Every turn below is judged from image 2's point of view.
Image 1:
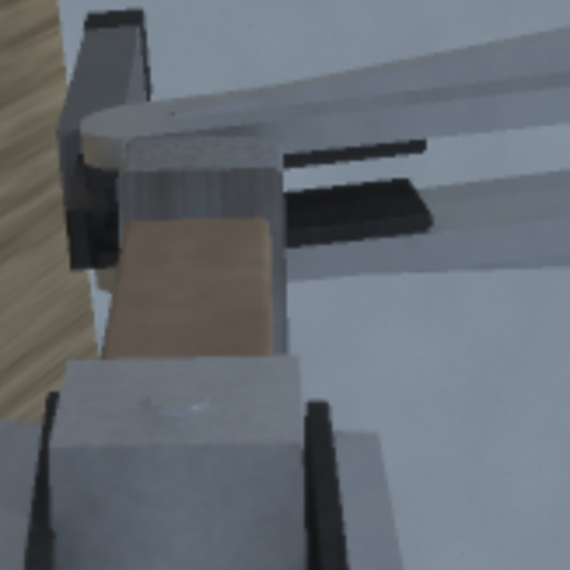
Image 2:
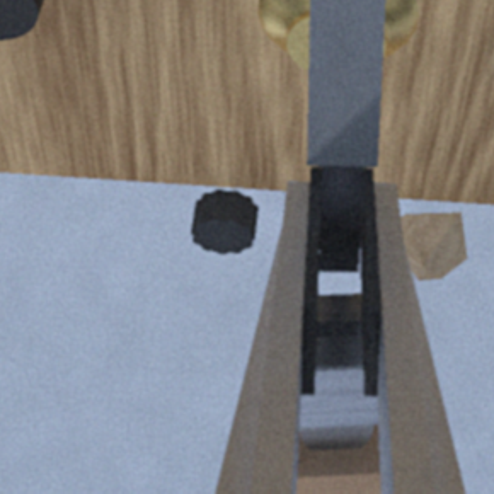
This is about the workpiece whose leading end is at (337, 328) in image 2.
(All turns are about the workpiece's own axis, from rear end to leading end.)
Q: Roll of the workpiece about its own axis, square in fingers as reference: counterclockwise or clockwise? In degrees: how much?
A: Clockwise, 4°
